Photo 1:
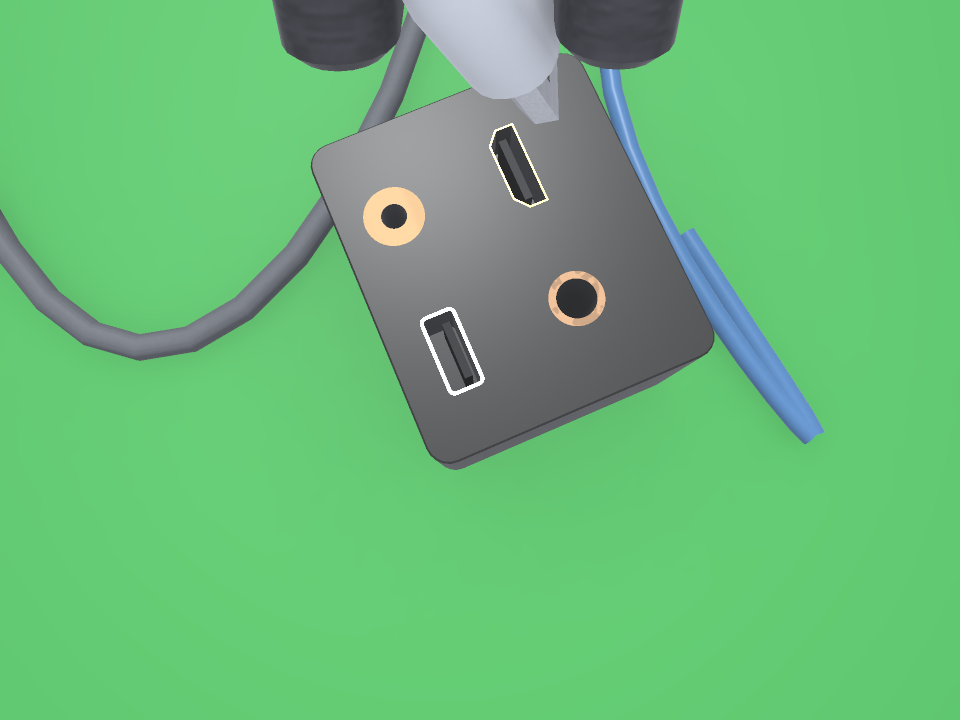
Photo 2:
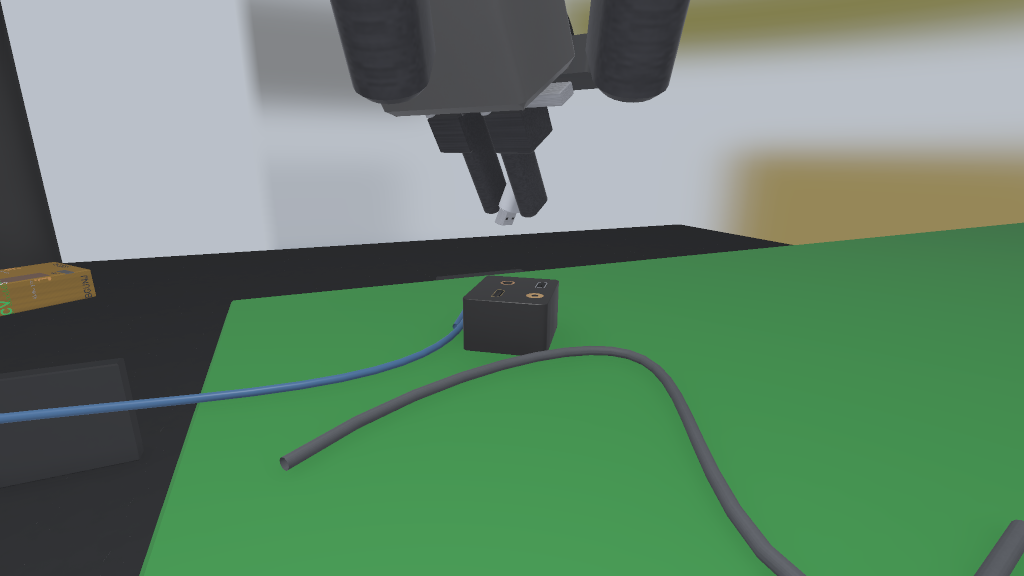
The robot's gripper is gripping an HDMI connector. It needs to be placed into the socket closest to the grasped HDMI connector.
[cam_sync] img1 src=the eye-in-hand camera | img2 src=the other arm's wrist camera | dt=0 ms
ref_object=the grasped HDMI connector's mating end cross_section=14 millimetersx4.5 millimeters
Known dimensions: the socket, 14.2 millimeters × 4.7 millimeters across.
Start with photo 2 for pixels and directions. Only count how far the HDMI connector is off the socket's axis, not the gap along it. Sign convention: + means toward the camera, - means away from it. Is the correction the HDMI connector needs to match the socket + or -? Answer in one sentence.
The correction is +.

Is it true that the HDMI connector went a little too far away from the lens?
Yes

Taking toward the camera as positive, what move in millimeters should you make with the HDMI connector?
5.3 mm

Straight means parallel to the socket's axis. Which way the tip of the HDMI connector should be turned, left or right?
It should be turned to the right.

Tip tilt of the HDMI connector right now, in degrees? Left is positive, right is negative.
+19.6°

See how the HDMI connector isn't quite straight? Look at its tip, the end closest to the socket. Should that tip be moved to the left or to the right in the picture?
Right

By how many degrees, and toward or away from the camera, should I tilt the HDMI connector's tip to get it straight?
9.7 degrees, toward the camera.

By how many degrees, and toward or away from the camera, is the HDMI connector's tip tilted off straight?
9.7 degrees, away from the camera.

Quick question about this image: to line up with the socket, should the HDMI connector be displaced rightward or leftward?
It should be displaced leftward.

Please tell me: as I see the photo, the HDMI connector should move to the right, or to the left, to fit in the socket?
To the left
